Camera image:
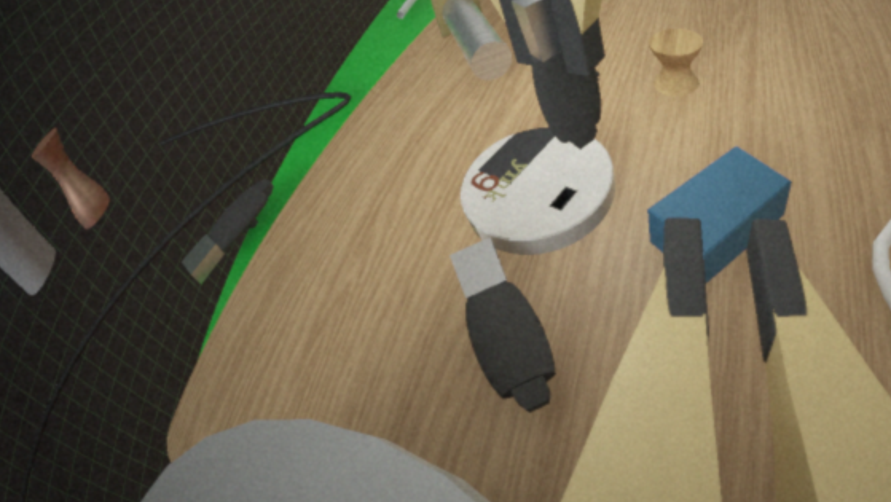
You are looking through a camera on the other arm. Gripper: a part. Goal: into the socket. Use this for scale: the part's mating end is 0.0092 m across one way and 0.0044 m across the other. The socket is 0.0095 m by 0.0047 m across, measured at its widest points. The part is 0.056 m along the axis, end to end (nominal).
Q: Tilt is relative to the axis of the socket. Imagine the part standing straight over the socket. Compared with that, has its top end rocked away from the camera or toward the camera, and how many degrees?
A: Toward the camera, 2 degrees.
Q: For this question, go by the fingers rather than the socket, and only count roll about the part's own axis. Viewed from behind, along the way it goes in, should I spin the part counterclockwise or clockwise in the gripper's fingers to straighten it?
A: counterclockwise
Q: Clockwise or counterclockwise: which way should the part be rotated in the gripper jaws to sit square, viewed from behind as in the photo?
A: Counterclockwise
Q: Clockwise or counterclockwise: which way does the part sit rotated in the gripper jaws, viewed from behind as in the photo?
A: Clockwise
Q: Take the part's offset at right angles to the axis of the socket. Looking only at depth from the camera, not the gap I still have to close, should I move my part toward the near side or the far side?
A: Toward the near side.
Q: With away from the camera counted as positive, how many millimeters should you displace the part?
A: -8.2 mm
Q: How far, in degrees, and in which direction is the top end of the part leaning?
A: 5° to the left
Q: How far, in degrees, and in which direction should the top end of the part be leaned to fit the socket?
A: 5° to the right
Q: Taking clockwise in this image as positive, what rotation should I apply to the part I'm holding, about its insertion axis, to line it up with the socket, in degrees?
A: -20°
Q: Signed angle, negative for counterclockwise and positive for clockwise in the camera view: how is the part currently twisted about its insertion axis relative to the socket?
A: 20°
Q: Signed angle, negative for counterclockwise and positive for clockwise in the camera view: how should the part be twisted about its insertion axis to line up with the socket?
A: -20°
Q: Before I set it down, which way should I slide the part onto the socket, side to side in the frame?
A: Left
